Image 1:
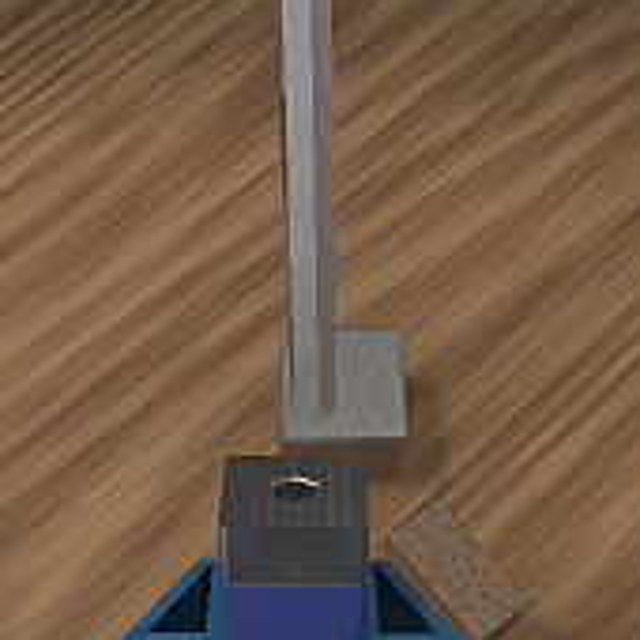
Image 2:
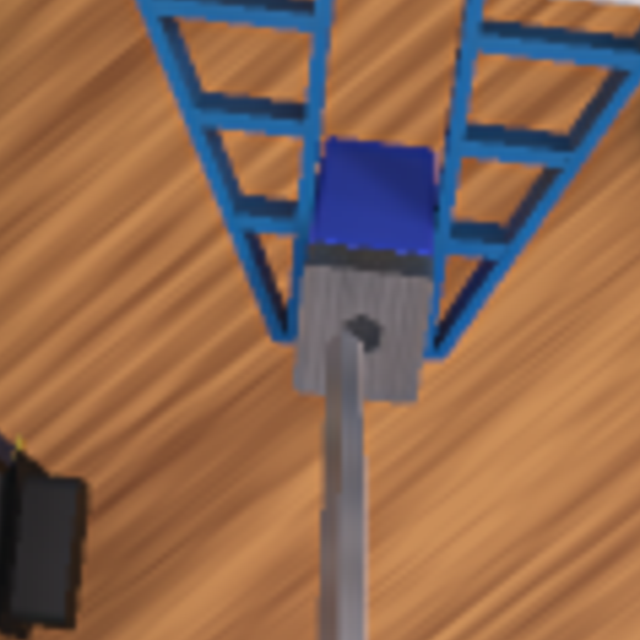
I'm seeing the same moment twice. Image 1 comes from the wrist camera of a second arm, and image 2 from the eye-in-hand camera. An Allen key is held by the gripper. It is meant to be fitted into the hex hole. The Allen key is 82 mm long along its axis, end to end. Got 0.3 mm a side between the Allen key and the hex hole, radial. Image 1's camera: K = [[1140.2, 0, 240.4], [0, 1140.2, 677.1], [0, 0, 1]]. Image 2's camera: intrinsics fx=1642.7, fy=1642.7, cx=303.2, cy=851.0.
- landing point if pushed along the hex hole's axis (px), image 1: (311, 502)

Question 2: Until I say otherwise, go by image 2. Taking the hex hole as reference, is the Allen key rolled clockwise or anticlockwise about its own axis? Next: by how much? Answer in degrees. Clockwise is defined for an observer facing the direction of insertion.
Hard to tell from this view: somewhere between 8° anticlockwise and 43° anticlockwise. A closer look or another angle would help.
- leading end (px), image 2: (345, 349)
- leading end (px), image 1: (313, 411)

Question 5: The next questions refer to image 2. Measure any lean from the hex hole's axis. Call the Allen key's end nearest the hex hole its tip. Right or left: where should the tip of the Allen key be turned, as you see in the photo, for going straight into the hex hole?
right

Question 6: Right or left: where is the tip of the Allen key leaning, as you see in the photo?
left

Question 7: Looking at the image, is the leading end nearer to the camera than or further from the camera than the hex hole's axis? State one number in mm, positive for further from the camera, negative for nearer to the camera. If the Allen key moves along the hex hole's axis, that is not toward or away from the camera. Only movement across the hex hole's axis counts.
-2.8

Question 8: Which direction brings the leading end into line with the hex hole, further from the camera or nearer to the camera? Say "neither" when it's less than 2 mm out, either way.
further
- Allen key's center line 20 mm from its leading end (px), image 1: (307, 178)
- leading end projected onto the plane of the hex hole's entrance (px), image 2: (349, 311)
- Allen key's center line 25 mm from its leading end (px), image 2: (343, 471)
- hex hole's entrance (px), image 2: (361, 336)
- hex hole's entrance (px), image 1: (294, 489)

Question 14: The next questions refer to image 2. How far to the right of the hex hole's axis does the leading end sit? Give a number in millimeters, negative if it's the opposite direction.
-1.6

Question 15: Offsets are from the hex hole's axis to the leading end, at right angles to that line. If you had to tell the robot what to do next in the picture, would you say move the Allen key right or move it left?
I'd say move it right.
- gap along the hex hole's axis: 9.3 mm
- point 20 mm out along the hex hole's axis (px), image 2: (353, 424)

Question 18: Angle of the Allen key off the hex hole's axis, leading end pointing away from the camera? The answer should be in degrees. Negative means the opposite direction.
0
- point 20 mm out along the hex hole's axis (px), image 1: (296, 283)
